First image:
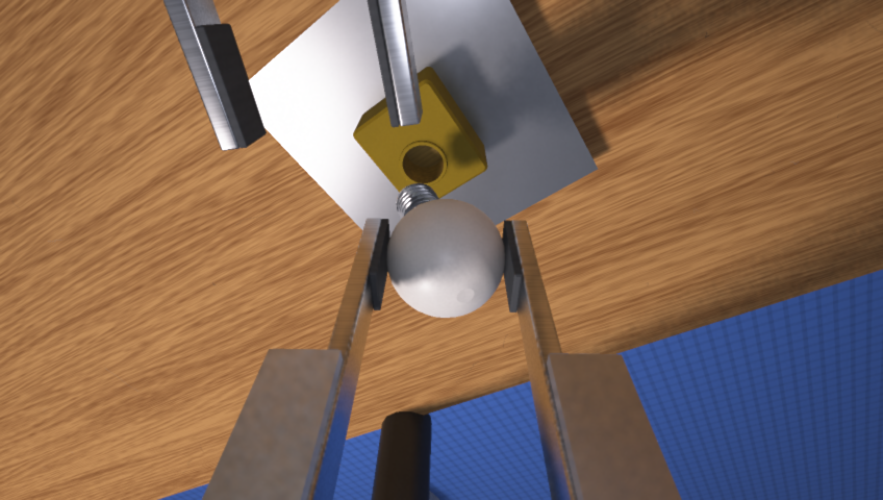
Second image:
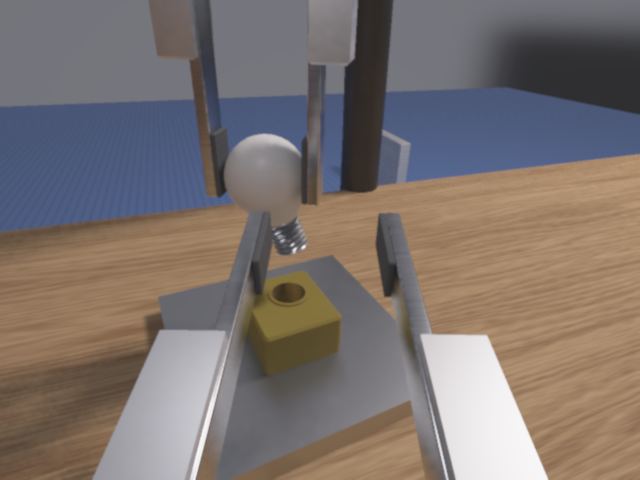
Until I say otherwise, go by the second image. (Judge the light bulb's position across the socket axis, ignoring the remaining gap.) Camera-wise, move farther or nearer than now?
Nearer

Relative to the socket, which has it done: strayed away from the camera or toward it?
away

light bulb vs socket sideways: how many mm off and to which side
3 mm, right

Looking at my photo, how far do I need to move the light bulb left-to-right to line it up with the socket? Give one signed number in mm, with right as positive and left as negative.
-3 mm

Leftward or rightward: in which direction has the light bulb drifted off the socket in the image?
Rightward

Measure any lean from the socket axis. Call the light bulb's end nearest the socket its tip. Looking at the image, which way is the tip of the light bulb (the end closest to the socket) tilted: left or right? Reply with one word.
right

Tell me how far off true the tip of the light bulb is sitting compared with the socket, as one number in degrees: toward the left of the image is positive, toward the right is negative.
-17°

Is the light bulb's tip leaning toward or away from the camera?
It's leaning toward the camera.

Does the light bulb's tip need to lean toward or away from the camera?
It needs to lean away from the camera.
